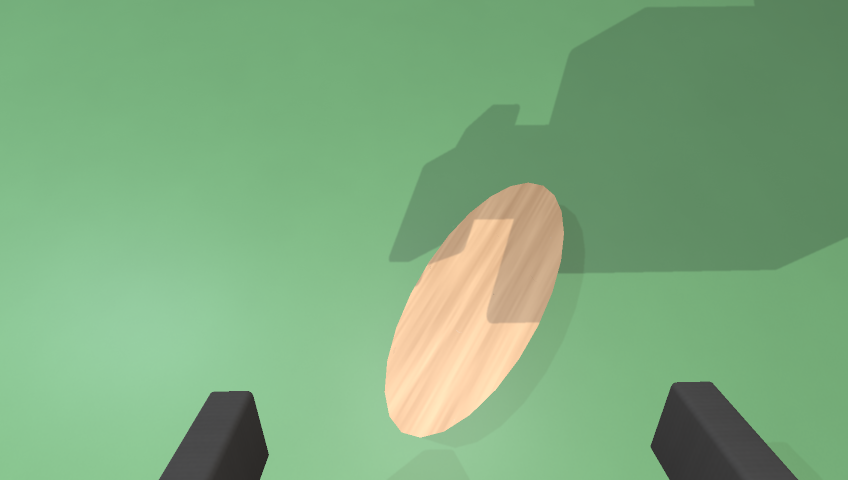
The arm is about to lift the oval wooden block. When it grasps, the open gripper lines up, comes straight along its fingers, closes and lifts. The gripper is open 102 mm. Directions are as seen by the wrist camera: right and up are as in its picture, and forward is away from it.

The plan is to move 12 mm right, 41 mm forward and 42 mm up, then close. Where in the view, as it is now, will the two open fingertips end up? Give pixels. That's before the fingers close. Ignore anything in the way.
(340, 254) and (624, 249)

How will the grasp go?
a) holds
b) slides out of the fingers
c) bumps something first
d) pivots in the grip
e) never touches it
e

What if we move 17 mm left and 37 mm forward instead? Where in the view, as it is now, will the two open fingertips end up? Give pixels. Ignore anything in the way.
(257, 375) and (549, 369)
